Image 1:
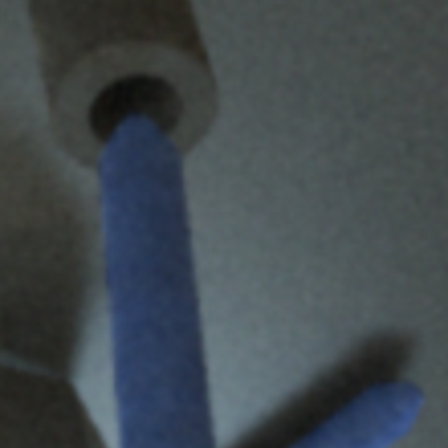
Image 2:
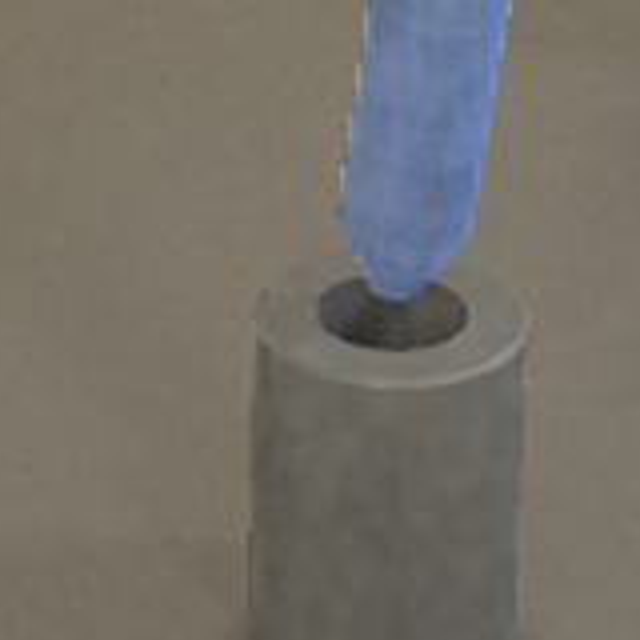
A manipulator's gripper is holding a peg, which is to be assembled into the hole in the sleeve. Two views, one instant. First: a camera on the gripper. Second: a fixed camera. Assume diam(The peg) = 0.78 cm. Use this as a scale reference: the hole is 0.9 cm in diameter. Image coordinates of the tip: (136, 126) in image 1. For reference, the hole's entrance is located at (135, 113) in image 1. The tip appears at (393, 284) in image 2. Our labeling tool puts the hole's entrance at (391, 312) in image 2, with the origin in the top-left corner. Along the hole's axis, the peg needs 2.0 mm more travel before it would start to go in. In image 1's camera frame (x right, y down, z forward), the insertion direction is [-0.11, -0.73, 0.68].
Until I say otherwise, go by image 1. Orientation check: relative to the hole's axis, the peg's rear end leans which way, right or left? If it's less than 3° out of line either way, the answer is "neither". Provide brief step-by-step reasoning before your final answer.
Tip at (136, 126)
30 mm back along its center line: (161, 389)
If it were straight, that would be at (194, 359)
The difference has a component of 39.4 px left
At about 12.31 px/mm, that's 39.4 / 12.31 = 3.2 mm
Its rear end leans asin(3.2 / 30) = 6° that way, so its tip points right
Answer: left
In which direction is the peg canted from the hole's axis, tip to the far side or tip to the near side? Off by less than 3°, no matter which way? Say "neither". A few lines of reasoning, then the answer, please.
If it were straight, the peg would be seen about 40° from end-on
It's seen about 46° from end-on
Its rear end leans 46 - 40 = 6° to the far side, so its tip points to the near side
Answer: near side
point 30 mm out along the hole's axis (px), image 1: (192, 341)
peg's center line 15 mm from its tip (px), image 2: (429, 63)
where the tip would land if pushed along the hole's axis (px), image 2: (392, 314)
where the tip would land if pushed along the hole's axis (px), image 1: (133, 113)
